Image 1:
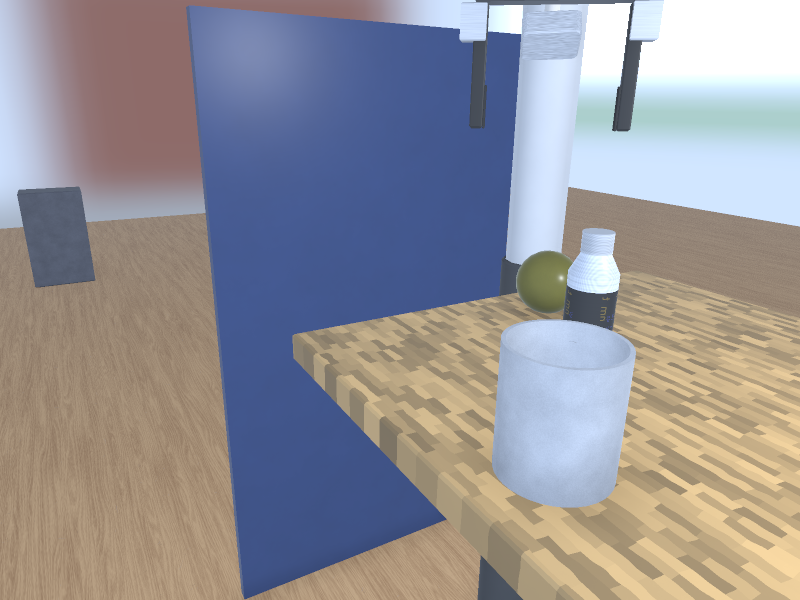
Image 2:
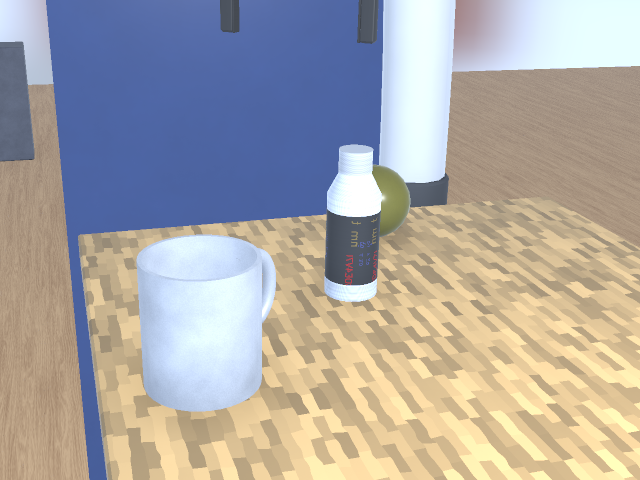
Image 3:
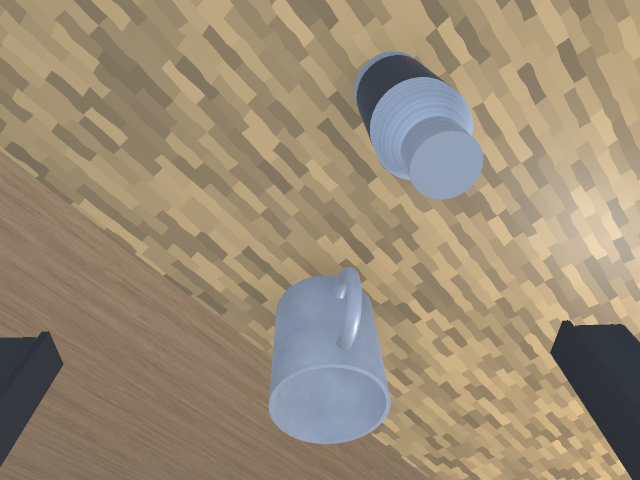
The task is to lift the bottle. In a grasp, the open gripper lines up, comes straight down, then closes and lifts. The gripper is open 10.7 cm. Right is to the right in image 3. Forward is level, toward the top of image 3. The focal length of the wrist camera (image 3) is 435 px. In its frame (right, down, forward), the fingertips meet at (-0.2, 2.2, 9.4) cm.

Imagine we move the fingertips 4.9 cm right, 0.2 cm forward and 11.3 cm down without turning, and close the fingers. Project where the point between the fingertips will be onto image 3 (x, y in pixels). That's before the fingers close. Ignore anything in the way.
(418, 149)

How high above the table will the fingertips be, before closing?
10.1 cm

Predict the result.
It's held firmly, and lifts cleanly.

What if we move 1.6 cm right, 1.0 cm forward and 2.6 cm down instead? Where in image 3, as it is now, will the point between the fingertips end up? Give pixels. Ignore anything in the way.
(371, 239)

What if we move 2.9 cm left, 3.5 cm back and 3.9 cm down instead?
(223, 334)
